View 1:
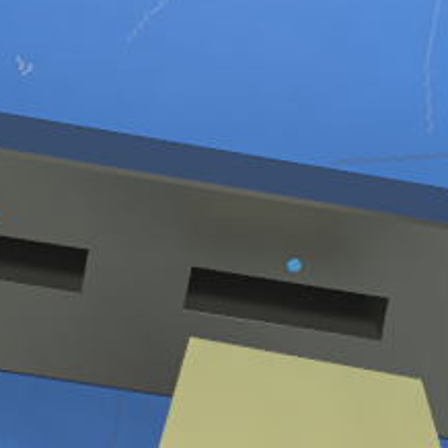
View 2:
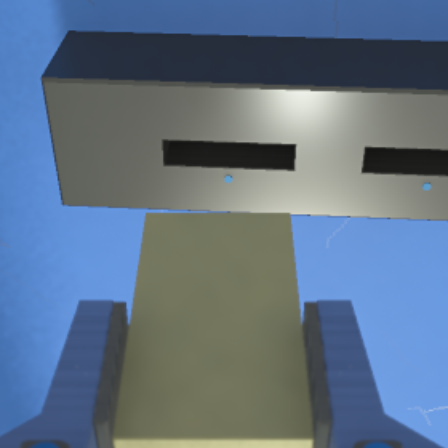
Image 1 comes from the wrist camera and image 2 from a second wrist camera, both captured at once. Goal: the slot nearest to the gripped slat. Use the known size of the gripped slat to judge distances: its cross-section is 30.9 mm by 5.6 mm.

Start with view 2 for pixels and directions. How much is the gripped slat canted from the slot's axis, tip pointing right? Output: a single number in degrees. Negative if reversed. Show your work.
Tip at [218, 223]
50 mm back along its center line: [214, 388]
If it were straight, that would be at [193, 389]
The difference has a component of 21.1 px right
At about 5.92 px/mm, that's 21.1 / 5.92 = 3.6 mm
Its back end leans asin(3.6 / 50) = 4° that way, so its tip points left
Answer: -4
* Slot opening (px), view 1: [286, 304]
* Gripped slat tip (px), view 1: [301, 378]
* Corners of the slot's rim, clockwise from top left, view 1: [191, 267], [388, 298], [380, 341], [183, 309]
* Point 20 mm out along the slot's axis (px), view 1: [295, 354]
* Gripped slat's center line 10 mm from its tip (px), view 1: [302, 413]
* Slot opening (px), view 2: [228, 155]
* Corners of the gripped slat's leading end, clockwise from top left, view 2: [145, 212], [290, 212], [289, 234], [147, 234]
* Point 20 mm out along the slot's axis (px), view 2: [221, 199]
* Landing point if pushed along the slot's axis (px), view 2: [228, 156]
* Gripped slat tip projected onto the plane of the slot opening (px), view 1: [288, 302]
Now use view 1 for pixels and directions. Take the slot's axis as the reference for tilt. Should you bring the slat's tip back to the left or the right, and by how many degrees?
The left, 4°
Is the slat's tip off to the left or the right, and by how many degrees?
The right, 4°
